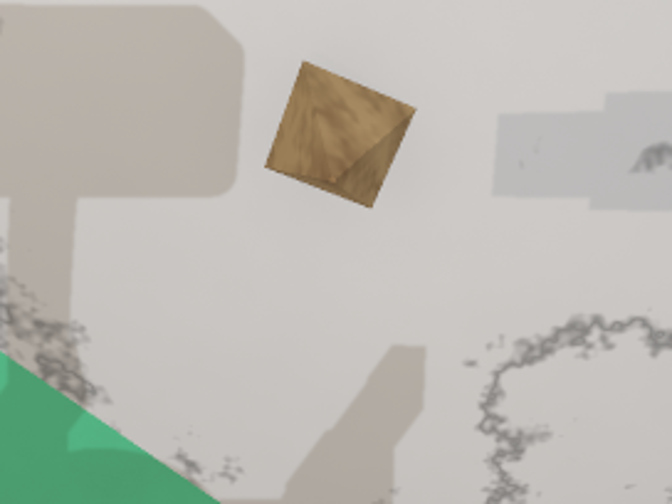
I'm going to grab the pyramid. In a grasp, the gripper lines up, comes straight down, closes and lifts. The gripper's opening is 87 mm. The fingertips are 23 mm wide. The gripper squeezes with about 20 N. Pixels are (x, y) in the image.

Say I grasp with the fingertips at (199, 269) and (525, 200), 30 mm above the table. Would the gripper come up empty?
Yes.
